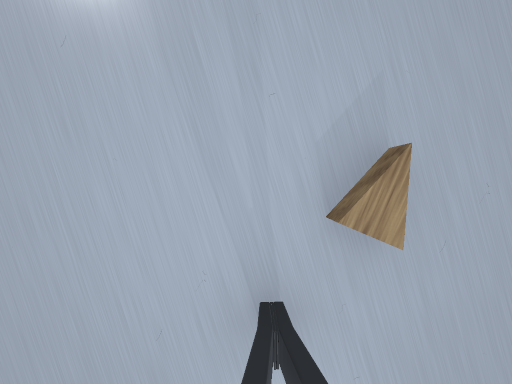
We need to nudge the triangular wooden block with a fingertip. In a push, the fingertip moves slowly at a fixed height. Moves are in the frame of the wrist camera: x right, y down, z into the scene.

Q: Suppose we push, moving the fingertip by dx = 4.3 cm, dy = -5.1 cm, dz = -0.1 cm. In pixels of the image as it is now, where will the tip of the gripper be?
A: (356, 220)

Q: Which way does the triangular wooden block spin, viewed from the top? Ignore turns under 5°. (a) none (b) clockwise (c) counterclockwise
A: a
